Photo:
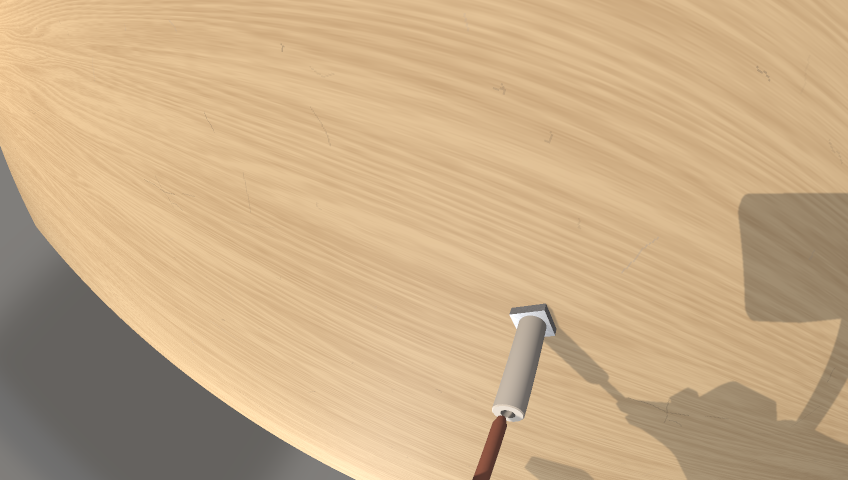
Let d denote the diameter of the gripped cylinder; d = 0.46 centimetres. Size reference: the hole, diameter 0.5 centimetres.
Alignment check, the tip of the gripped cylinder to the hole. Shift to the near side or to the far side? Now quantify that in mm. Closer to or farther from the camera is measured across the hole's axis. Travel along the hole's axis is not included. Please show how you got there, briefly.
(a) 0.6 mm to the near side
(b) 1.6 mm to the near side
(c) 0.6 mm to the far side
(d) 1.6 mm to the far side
Tip at [502, 417], hole at [507, 414]
Gap along the axis ≈ 2.4 mm
Pushed straight in, it lands at [504, 410]
Its miss has a component of 2.3 px to the near side
Scale that way ≈ 1.44 px/mm
Offset = 2.3 / 1.44 = 1.6 mm
So: d
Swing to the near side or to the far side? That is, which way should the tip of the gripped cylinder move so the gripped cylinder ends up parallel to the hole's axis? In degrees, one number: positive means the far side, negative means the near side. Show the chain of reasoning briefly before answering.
If it were straight, the gripped cylinder would be seen about 63° from end-on
It's seen about 62° from end-on
Its back end leans 63 - 62 = 1° to the near side, so its tip points to the far side
So: -1
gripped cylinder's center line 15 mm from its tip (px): [488, 459]
